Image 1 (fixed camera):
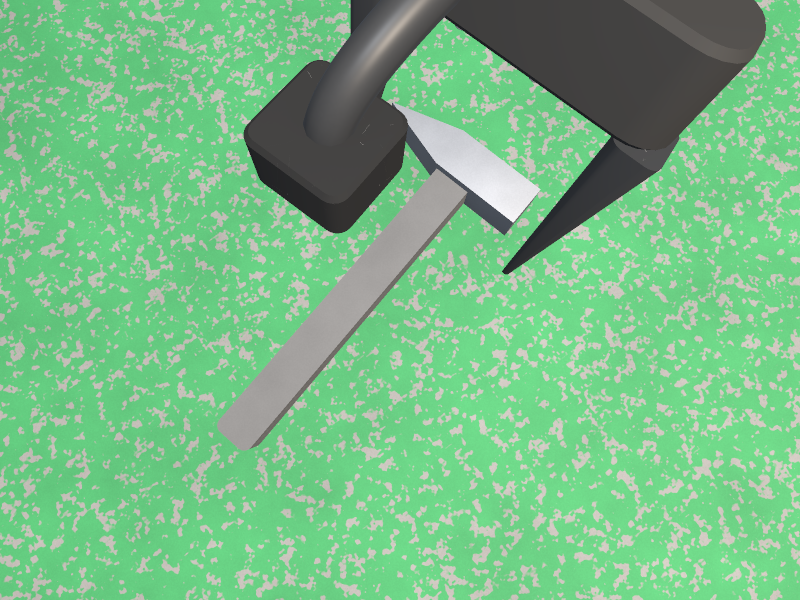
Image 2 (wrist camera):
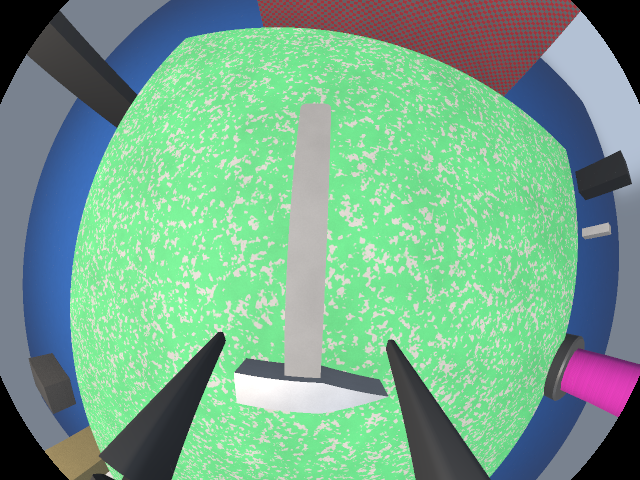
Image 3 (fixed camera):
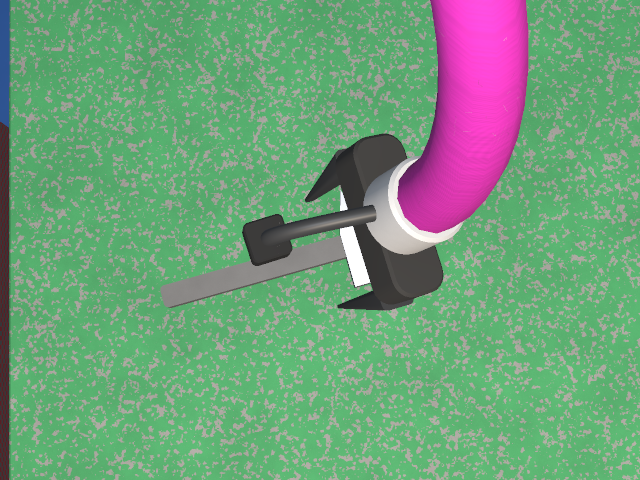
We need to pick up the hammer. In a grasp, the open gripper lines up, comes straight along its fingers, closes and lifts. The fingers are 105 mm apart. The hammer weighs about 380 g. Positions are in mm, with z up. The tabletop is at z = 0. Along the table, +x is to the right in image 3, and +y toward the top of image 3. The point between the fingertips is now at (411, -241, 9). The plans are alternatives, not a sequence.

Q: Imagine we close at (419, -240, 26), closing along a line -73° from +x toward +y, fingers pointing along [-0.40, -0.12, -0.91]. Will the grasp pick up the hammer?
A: No

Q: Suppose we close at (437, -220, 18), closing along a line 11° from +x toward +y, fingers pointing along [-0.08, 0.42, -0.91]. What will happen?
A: It's held firmly, and lifts cleanly.

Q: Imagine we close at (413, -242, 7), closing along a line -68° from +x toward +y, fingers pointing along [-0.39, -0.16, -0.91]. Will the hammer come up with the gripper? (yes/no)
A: yes

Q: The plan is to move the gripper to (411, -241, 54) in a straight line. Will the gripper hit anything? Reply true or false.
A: false

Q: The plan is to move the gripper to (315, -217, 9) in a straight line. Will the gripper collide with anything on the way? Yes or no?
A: Yes

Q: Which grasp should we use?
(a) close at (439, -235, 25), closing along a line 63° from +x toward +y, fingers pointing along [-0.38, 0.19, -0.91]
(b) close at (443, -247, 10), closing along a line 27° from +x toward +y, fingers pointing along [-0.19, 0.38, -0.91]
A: (b)

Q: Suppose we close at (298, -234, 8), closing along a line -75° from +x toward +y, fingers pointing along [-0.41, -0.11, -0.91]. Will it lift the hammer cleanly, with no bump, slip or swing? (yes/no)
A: no

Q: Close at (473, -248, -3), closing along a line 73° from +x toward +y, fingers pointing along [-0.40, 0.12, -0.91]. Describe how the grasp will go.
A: A finger hits the table on the way in.

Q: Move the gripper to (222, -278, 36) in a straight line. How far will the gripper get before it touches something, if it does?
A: All the way

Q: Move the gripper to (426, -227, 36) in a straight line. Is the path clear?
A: Yes
